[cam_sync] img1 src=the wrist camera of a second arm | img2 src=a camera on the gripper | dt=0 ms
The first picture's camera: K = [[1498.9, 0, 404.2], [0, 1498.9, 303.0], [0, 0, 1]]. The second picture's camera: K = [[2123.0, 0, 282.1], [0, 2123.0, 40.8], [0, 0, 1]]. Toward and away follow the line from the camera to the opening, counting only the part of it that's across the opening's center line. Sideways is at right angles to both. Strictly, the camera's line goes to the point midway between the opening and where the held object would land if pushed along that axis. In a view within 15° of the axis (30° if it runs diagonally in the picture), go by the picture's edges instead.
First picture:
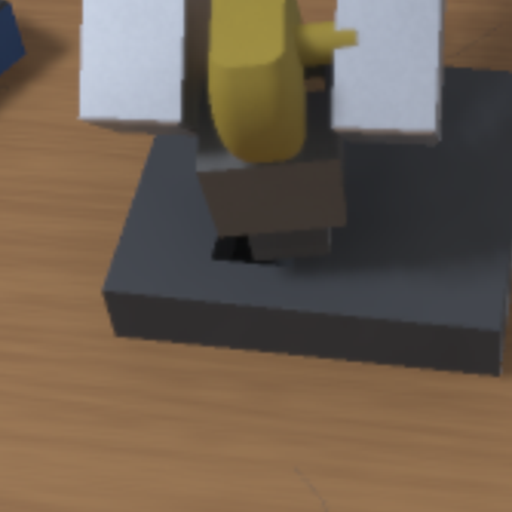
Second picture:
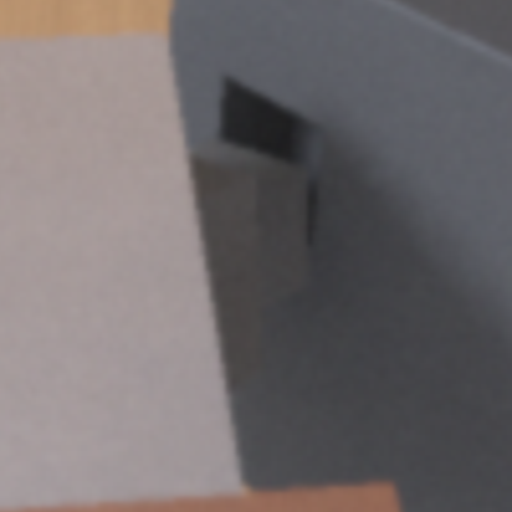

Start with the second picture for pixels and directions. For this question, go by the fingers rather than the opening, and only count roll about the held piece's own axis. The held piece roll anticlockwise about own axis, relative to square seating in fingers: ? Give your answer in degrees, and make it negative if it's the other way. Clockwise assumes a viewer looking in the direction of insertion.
7
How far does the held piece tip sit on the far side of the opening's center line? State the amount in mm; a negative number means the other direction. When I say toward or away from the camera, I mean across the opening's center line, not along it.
3.1
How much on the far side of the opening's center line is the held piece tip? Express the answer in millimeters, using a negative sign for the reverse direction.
3.1
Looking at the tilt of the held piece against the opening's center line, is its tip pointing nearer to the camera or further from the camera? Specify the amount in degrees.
Further, 2°
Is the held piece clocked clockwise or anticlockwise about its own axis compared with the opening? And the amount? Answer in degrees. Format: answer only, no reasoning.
Anticlockwise, 11°
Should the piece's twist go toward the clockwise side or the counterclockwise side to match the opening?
clockwise
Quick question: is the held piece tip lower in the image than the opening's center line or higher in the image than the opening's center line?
Lower
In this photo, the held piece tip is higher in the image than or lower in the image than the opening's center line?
Lower
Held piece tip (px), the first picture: [292, 230]
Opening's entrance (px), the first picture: [259, 232]
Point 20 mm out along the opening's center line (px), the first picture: [244, 137]
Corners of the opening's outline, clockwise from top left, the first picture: [228, 197], [307, 205], [292, 267], [210, 259]
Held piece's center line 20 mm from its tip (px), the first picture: [272, 134]
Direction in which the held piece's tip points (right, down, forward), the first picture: [0.08, 0.62, 0.78]
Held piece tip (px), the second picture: [263, 209]
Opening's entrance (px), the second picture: [267, 158]
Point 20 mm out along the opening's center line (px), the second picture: [100, 241]
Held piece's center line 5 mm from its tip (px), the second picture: [224, 227]
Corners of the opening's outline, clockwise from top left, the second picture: [223, 73], [323, 127], [312, 245], [214, 188]
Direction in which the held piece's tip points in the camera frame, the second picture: [0.68, -0.26, 0.69]
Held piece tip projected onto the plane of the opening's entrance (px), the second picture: [267, 207]
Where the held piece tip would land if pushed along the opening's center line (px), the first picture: [293, 232]
